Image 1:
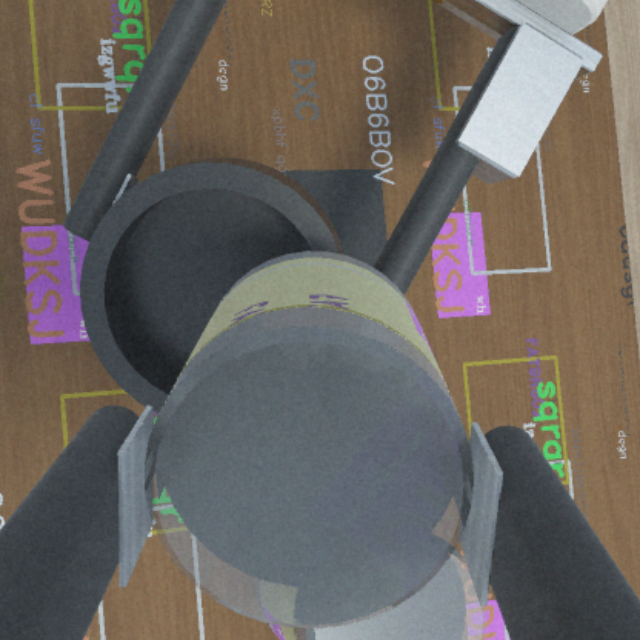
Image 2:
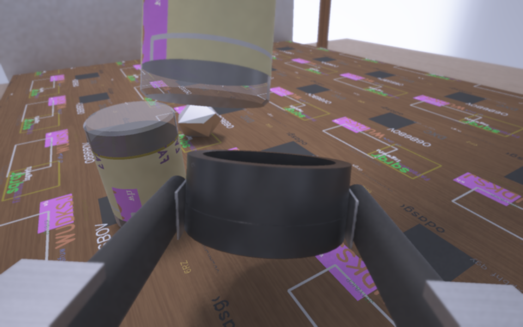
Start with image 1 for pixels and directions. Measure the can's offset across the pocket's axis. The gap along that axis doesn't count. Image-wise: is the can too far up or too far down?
Too far down
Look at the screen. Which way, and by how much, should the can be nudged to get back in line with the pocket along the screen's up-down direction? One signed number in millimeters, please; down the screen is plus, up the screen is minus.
-10 mm
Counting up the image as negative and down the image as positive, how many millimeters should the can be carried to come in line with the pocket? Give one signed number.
-10 mm
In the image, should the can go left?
Yes
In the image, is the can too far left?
No
